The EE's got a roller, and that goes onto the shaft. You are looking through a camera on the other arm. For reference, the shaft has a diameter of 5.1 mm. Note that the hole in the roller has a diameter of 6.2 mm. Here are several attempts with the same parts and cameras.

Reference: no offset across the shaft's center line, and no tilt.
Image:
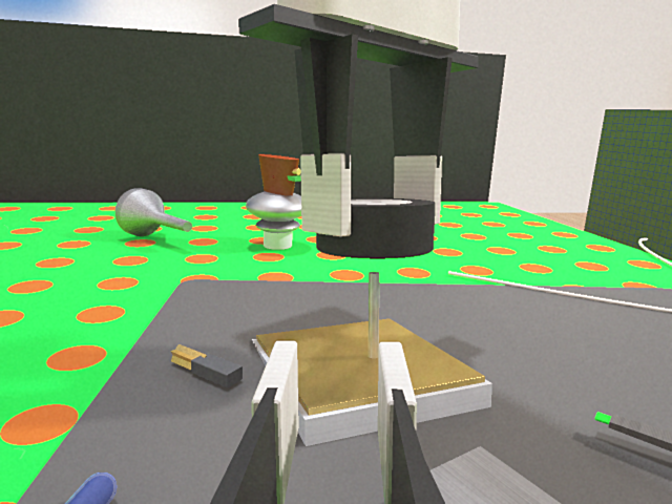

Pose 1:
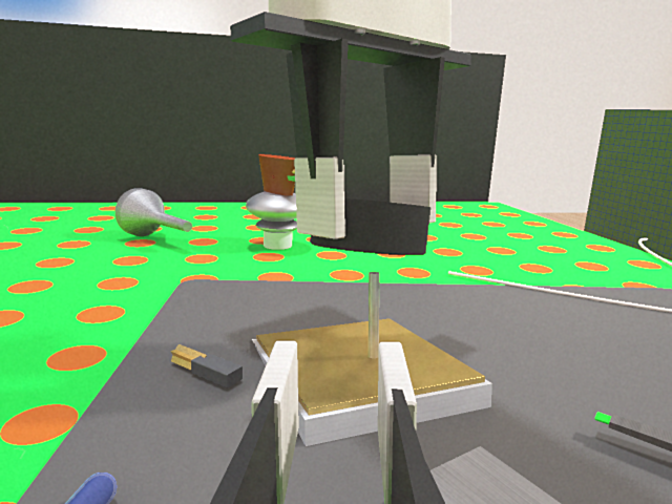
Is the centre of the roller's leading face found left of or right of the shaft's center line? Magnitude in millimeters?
3 mm left
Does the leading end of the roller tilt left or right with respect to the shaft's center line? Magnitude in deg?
5° left
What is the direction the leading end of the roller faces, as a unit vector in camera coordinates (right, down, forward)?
[-0.09, 0.99, 0.08]
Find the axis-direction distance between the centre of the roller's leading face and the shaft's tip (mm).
11

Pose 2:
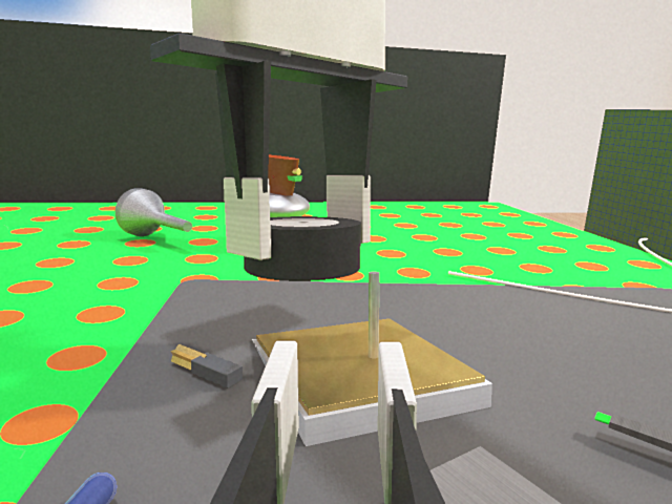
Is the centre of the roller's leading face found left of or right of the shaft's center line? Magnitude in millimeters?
33 mm left
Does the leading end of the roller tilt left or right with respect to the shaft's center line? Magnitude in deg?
0°
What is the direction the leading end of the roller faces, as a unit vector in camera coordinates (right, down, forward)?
[0.00, 0.99, 0.17]
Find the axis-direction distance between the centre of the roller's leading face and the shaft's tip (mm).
2

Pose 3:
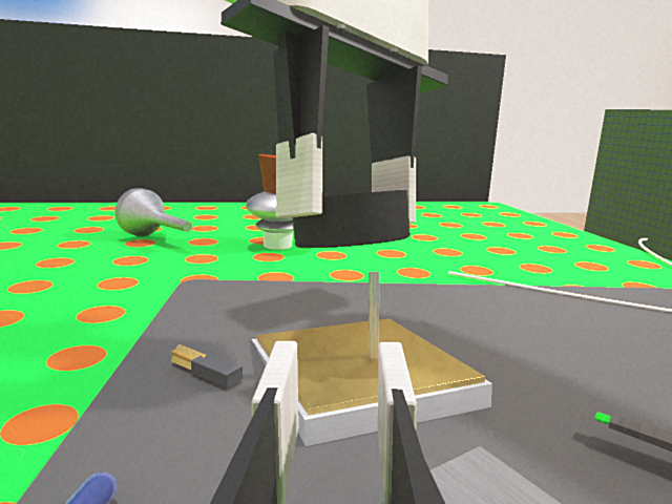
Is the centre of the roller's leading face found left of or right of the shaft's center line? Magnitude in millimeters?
10 mm left
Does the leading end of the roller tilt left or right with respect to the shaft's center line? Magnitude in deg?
5° right
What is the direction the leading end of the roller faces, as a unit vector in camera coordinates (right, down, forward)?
[0.09, 0.99, 0.09]
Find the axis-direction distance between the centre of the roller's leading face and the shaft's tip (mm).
14

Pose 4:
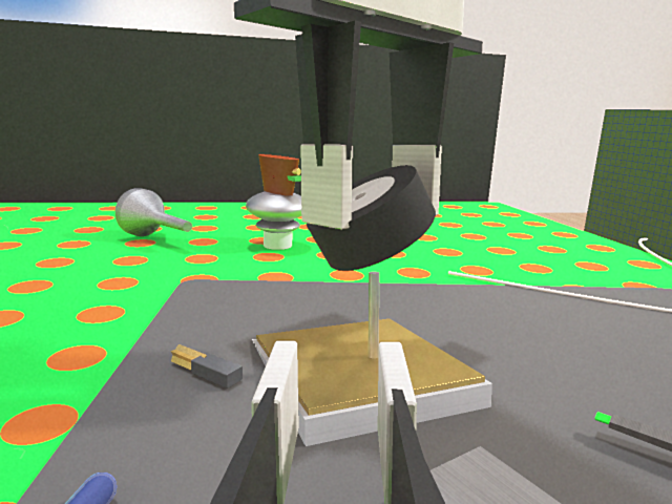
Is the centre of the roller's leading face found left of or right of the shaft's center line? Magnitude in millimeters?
3 mm right
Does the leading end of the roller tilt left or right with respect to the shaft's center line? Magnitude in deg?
26° right
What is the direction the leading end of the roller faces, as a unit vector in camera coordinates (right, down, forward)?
[0.47, 0.82, 0.34]
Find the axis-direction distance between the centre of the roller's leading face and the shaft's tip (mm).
17

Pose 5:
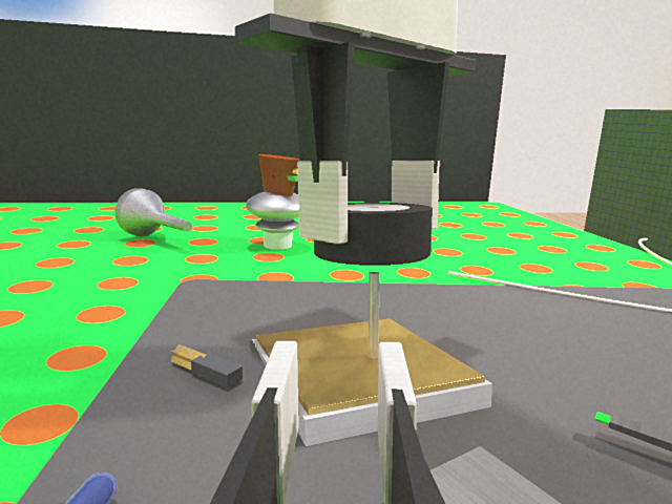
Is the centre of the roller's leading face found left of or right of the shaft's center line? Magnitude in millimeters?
1 mm left
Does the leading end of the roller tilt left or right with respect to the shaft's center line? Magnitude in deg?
0°
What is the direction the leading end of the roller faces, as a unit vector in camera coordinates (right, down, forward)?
[0.00, 0.98, 0.18]
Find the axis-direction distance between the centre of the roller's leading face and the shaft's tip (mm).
9

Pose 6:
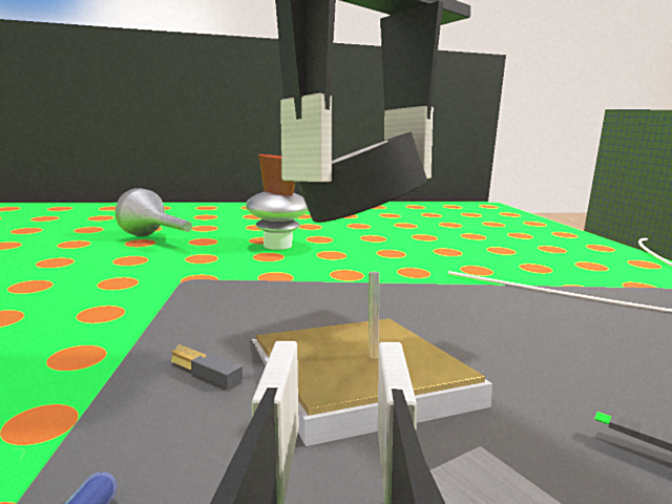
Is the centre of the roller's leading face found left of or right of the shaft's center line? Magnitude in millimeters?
3 mm left
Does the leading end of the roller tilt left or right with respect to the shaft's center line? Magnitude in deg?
20° right
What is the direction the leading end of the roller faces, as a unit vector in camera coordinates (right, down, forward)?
[0.35, 0.91, 0.20]
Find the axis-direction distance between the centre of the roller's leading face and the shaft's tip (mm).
34

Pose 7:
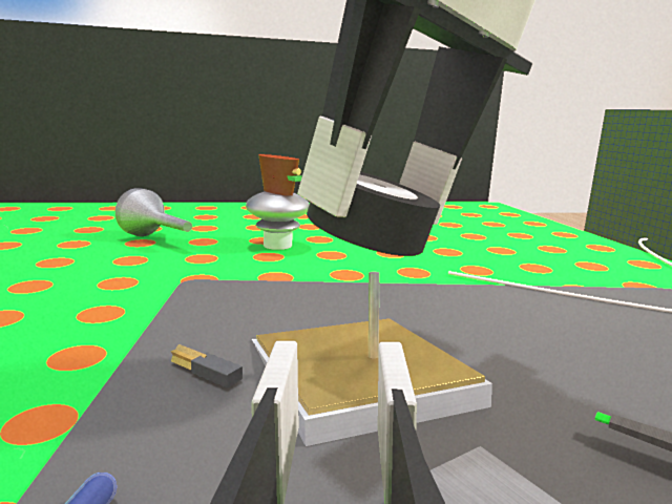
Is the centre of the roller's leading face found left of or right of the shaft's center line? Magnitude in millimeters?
4 mm left
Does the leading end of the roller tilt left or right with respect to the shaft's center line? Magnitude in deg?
17° left
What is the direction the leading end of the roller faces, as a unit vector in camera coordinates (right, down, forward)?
[-0.29, 0.91, 0.29]
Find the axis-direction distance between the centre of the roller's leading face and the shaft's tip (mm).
20
